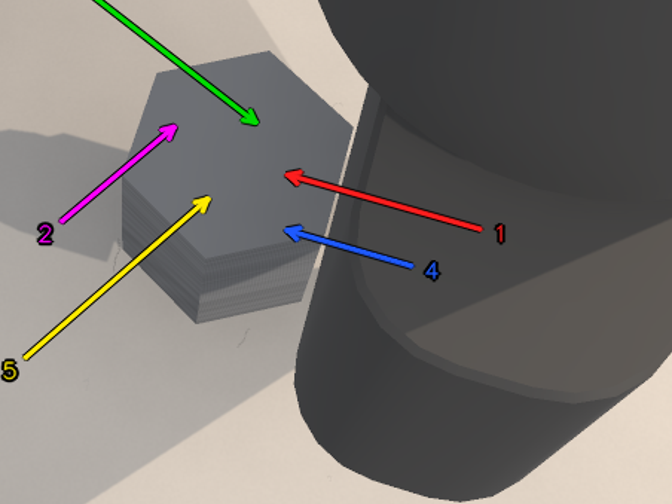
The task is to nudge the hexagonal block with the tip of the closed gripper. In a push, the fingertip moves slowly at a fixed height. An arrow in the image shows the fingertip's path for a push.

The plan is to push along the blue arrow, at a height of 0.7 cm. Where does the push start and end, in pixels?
From (411, 266) to (287, 230)

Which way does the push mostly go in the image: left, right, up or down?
left

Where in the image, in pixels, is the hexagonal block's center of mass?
(231, 191)

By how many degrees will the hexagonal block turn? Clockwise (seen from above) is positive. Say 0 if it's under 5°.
0
